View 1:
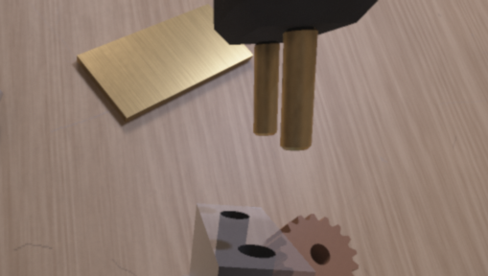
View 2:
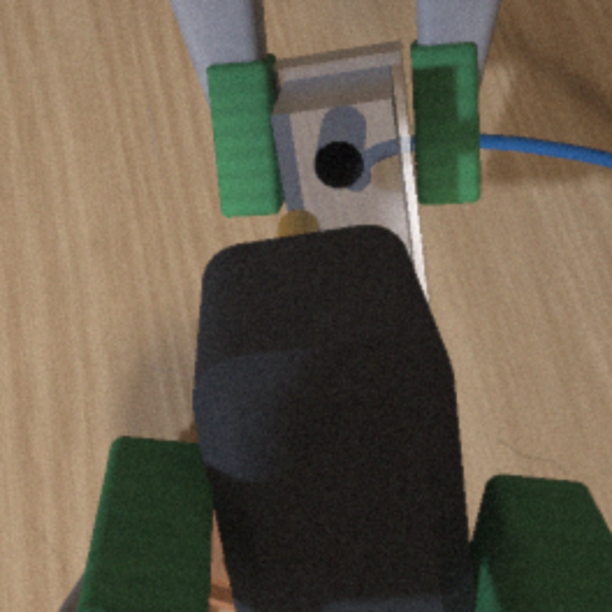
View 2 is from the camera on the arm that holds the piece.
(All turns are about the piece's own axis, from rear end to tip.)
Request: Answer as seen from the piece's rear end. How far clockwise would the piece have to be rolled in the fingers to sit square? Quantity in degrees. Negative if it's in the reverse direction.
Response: 15.9
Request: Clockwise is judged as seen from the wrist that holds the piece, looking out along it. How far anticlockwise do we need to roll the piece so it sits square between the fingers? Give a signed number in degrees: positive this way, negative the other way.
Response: -15.9
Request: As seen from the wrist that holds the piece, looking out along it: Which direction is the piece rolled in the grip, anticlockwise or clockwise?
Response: Anticlockwise
